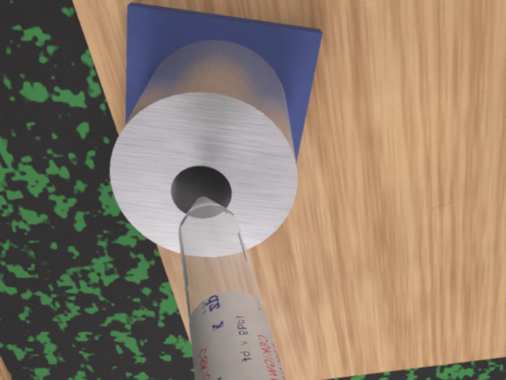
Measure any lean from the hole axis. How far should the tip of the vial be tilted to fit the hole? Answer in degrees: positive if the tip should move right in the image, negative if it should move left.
+11°
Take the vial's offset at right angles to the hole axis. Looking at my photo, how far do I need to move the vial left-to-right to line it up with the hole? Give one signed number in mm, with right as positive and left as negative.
-1 mm
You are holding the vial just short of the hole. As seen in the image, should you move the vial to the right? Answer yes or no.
No
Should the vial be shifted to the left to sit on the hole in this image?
Yes
